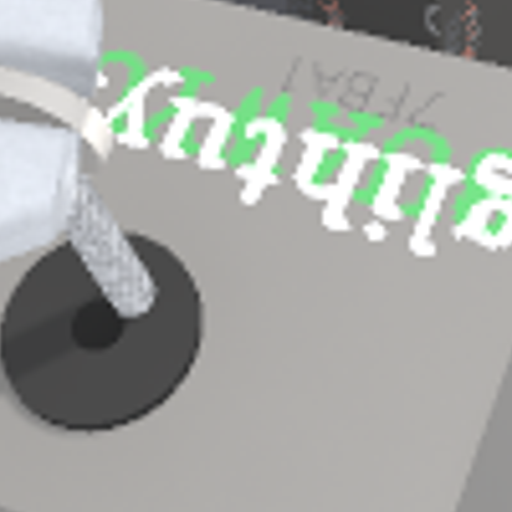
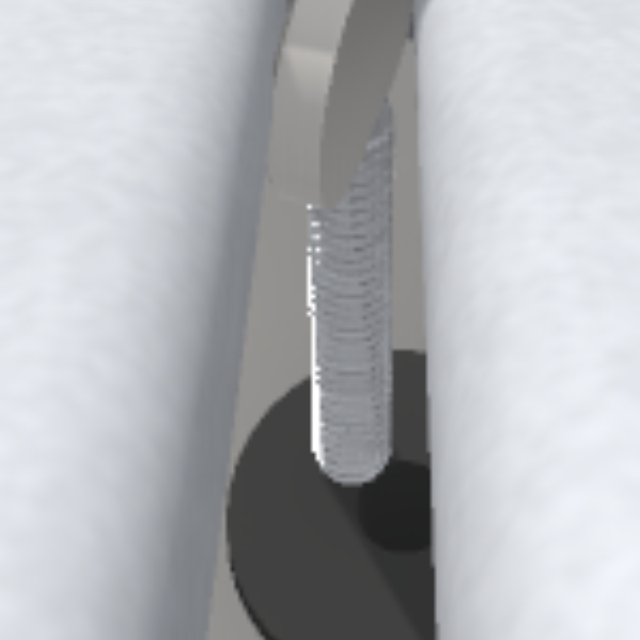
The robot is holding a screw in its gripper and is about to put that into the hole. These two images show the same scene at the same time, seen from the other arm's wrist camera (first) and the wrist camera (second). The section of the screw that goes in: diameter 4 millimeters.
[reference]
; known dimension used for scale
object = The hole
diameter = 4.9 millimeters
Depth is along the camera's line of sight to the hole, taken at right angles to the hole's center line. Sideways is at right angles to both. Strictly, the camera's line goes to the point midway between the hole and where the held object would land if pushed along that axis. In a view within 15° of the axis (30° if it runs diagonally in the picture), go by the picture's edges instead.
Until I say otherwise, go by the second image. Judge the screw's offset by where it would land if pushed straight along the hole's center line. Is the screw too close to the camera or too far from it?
Too far

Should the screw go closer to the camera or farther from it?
Closer

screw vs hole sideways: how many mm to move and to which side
2.6 mm, right

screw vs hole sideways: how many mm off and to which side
2.6 mm, left

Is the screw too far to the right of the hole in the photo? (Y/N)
N
